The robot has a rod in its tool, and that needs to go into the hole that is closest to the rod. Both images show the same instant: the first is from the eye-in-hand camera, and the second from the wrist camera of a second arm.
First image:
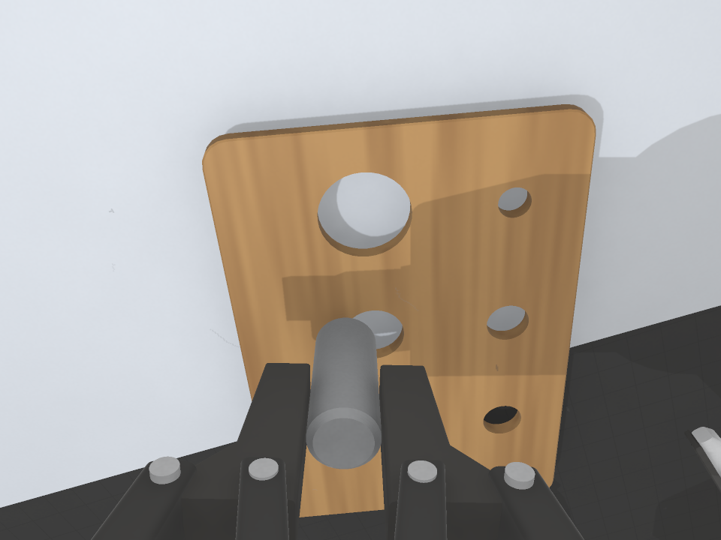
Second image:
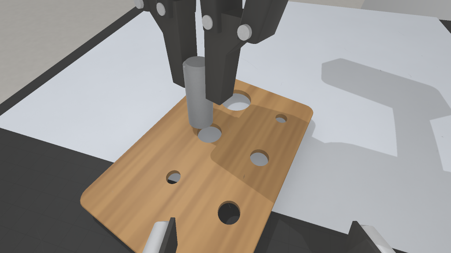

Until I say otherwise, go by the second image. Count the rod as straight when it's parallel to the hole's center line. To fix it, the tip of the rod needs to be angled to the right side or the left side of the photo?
It needs to be angled to the right side.
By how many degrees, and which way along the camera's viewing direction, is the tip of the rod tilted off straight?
8° toward the camera
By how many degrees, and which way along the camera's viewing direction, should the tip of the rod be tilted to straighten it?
8° away from the camera
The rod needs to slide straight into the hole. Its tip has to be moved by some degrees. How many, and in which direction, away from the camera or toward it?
8 degrees, away from the camera.
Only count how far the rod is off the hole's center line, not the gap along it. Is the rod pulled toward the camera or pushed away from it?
pushed
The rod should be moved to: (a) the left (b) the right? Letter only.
b
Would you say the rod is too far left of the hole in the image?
Yes
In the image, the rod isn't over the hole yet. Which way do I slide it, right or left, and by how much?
Right, 4.1 mm
